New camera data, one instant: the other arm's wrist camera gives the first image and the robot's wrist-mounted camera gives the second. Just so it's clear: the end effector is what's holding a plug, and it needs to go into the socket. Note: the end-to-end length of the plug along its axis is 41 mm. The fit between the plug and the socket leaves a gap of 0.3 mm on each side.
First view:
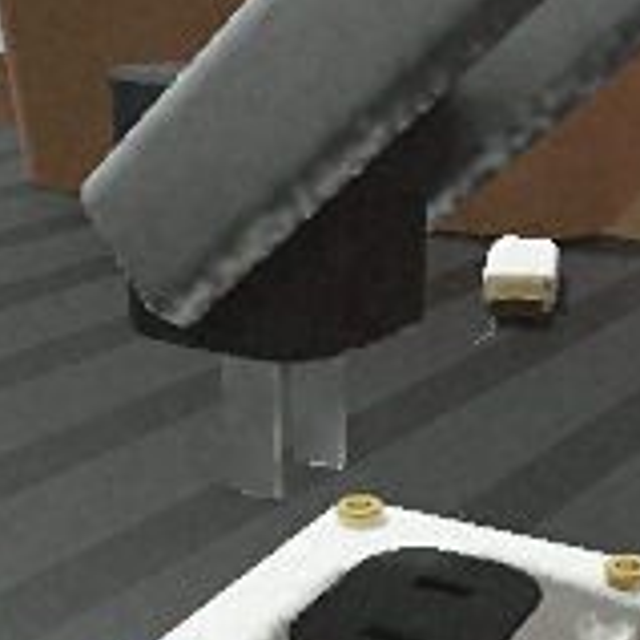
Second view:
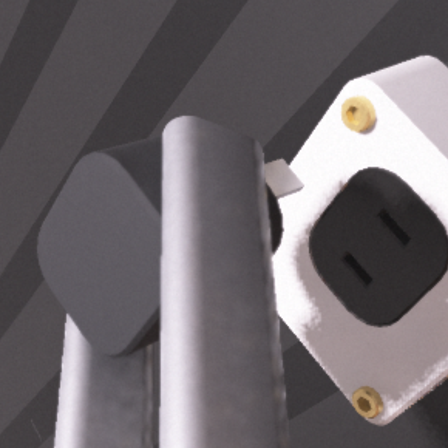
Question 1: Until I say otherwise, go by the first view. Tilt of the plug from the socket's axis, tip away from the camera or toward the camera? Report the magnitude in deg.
Toward, 5°
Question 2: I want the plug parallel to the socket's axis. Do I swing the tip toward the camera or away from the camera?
Away
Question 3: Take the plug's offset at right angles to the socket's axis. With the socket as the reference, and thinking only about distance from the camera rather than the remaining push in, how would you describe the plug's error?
Further from the camera than the target
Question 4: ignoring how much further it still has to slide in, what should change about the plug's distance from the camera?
make it closer
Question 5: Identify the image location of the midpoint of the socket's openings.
x=418, y=610
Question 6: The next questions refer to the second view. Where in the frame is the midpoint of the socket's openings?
x=374, y=249
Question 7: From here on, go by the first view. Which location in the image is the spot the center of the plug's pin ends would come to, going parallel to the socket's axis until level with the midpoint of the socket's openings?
x=297, y=575
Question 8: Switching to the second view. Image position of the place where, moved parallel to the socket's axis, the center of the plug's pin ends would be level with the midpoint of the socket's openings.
x=317, y=178
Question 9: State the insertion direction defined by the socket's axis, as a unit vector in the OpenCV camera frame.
[0.73, -0.33, 0.60]
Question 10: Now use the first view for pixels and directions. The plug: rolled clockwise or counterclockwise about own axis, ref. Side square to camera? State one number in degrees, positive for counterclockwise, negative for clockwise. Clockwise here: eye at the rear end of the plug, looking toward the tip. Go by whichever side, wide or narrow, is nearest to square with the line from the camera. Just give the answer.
-35
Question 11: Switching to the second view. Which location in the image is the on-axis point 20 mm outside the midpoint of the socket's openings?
x=303, y=288
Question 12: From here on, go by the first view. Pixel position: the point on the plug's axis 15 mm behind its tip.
x=284, y=345
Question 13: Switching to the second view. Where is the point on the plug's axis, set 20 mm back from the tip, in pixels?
x=197, y=225
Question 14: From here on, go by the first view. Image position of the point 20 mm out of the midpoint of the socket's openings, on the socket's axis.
x=414, y=445
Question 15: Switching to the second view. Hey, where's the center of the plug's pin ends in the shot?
x=273, y=197
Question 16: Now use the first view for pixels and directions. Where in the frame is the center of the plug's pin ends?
x=288, y=478
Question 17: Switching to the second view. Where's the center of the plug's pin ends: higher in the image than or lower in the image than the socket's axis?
Higher
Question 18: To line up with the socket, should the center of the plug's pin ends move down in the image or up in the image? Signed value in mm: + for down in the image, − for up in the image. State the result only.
16.2
